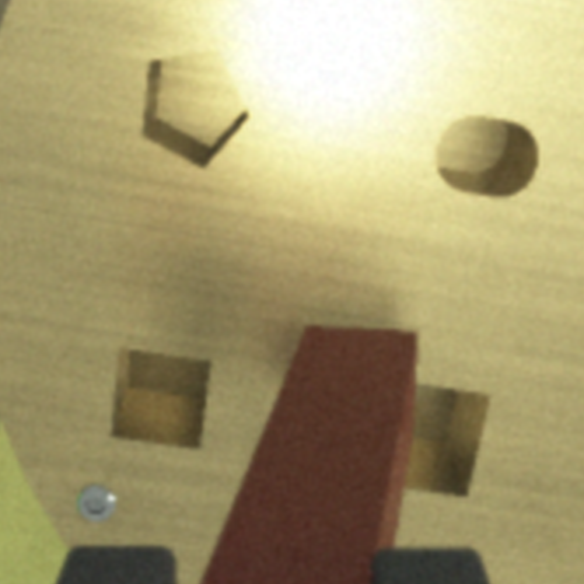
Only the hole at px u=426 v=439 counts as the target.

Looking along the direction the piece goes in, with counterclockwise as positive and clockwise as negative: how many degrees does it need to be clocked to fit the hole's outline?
-8.8°
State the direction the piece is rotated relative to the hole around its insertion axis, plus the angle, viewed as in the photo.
counterclockwise, 8.8°
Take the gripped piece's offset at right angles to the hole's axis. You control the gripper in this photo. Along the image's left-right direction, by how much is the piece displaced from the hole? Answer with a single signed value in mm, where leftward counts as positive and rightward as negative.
+6.1 mm
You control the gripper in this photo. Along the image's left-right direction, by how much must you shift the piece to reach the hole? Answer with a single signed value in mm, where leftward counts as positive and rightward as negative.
-6.1 mm
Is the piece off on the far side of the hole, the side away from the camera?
No
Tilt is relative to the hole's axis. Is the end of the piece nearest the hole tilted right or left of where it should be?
right
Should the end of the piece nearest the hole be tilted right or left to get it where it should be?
left
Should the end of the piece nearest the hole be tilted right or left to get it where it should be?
left
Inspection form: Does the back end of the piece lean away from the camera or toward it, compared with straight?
The back end leans 1.9° away from the camera.
